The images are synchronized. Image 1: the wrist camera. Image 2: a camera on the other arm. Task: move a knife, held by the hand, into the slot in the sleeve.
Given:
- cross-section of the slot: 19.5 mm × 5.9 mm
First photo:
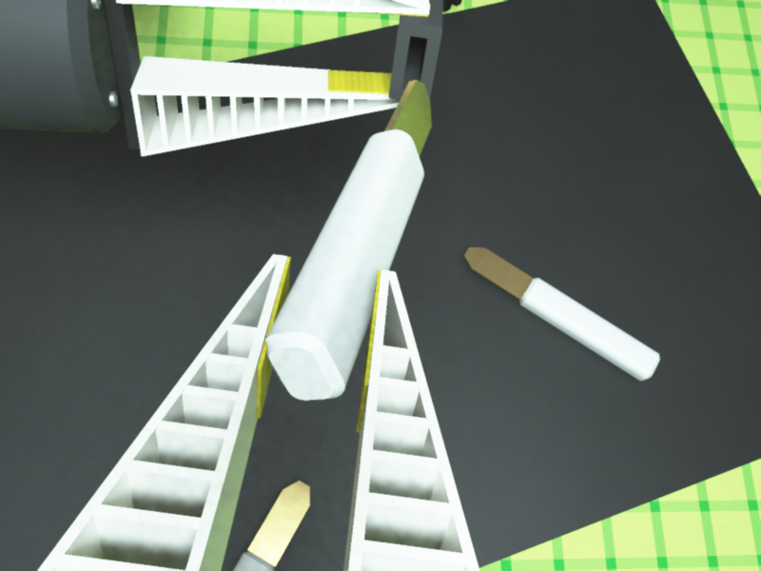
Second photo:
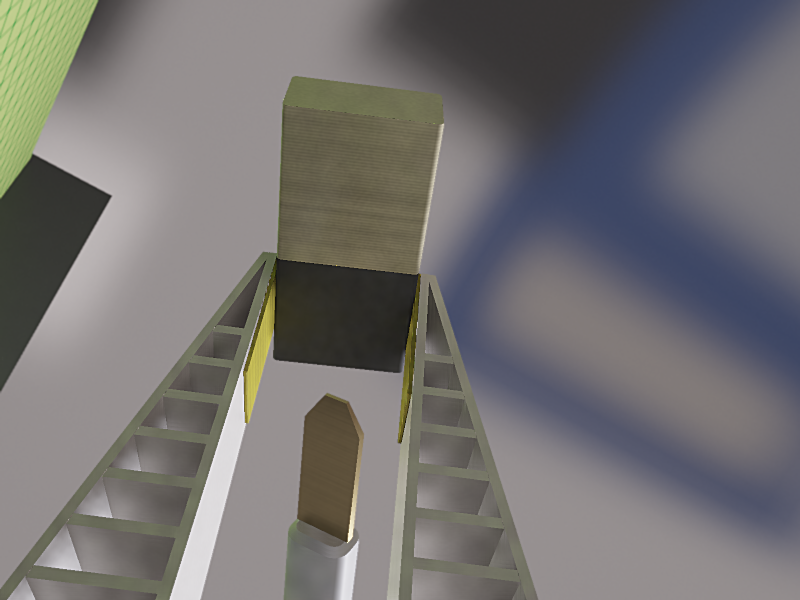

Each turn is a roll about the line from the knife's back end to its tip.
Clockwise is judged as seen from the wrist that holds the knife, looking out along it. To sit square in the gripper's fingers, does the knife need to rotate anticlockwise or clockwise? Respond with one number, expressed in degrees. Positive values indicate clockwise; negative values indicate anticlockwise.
27.4
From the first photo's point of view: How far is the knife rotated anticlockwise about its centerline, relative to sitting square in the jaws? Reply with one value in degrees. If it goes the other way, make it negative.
27.4
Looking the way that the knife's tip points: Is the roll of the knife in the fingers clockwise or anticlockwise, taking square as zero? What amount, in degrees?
anticlockwise, 27.4°
